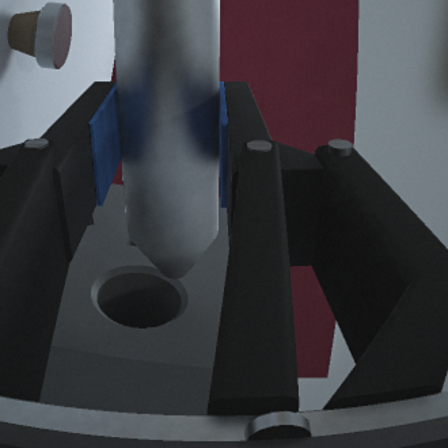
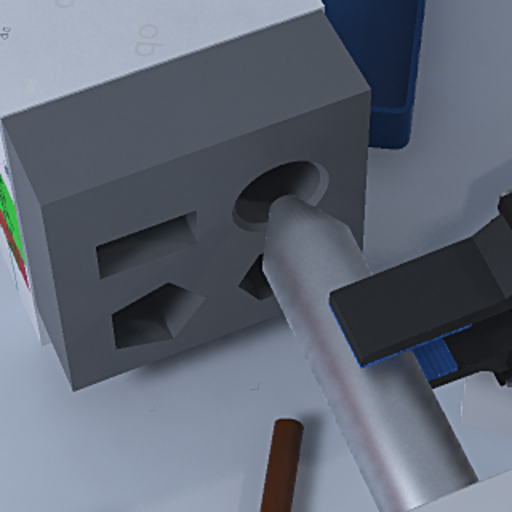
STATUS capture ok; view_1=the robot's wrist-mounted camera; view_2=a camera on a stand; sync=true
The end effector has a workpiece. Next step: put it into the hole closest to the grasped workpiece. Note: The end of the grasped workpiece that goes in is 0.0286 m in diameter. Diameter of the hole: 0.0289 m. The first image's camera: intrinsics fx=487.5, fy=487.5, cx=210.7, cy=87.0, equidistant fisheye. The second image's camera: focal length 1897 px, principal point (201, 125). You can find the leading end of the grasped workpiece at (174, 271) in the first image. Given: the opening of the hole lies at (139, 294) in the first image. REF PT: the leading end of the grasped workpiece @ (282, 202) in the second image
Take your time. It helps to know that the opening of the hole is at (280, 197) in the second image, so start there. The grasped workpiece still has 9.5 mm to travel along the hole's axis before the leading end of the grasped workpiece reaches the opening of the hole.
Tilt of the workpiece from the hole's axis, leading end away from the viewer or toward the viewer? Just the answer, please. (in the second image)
Toward
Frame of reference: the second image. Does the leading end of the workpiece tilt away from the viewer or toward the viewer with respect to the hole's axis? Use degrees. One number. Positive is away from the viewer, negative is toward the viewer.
-7
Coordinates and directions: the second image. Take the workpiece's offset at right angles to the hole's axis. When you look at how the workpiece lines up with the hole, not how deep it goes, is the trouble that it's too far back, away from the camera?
No
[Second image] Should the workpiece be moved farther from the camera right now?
Yes
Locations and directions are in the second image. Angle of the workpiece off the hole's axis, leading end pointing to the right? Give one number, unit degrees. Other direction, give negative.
2
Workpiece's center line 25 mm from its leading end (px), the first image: (172, 207)
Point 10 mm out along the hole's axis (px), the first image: (141, 272)
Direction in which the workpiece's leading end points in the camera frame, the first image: [0.00, 0.96, 0.28]
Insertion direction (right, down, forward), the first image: [-0.13, 0.95, 0.28]
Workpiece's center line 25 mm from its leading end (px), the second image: (317, 271)
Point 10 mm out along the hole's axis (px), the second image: (294, 221)
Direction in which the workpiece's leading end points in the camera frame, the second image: [-0.38, -0.79, 0.48]
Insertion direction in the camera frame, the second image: [-0.38, -0.72, 0.58]
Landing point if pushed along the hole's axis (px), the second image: (270, 179)
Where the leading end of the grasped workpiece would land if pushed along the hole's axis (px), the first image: (172, 292)
